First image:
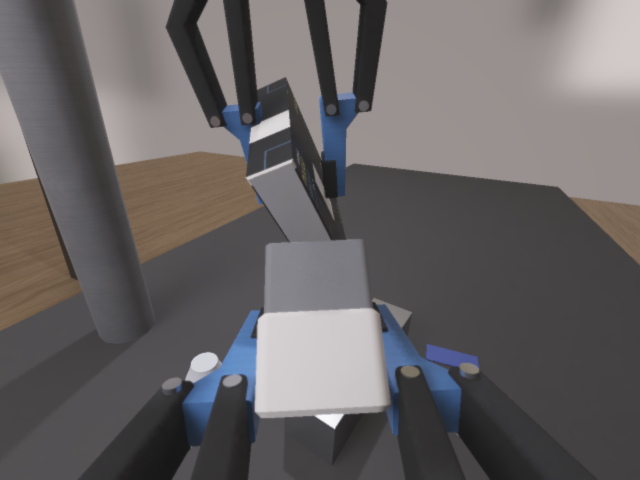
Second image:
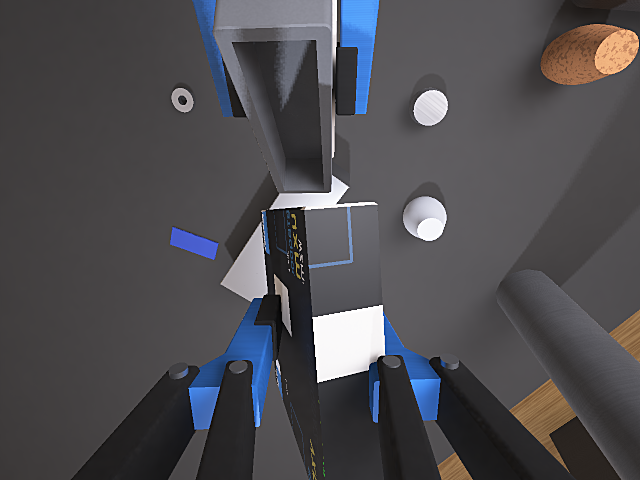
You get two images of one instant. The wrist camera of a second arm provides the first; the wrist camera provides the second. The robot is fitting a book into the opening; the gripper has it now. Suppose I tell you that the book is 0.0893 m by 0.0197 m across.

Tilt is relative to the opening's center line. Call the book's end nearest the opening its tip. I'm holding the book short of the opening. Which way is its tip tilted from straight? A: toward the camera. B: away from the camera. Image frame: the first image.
A

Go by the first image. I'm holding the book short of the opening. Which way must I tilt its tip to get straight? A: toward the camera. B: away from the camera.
B

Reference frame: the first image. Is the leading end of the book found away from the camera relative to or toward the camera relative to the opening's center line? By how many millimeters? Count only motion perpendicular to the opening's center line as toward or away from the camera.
Away, 7 mm

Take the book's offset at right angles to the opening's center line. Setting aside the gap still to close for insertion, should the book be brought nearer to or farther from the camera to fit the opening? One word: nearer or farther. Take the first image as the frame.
nearer

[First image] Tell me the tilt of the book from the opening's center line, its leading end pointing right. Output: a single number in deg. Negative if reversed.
+3.4

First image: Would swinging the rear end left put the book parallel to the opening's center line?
No

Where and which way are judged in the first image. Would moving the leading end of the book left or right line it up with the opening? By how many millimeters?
Right, 2 mm

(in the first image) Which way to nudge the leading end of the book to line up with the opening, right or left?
Right

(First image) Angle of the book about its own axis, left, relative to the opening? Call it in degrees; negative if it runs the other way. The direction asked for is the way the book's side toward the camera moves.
+18.8

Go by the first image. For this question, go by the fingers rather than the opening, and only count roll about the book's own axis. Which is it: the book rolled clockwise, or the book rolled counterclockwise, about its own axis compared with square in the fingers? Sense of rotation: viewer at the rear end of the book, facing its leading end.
Clockwise
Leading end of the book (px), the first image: [312, 243]
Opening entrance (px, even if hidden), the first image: [317, 287]
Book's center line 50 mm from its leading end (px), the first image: [304, 183]
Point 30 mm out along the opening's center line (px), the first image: [314, 224]
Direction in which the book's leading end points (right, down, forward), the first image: [0.10, 0.70, -0.70]
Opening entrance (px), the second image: [294, 143]
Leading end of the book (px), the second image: [299, 207]
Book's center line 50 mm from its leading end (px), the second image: [309, 331]
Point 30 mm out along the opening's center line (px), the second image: [292, 217]
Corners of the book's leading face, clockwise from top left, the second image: [261, 210], [306, 206], [374, 201], [296, 207]
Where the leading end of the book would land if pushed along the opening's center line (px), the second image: [300, 152]
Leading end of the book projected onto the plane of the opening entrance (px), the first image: [314, 291]

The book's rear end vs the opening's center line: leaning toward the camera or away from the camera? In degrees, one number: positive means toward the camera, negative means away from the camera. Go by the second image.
-20.3

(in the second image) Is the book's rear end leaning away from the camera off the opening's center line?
Yes
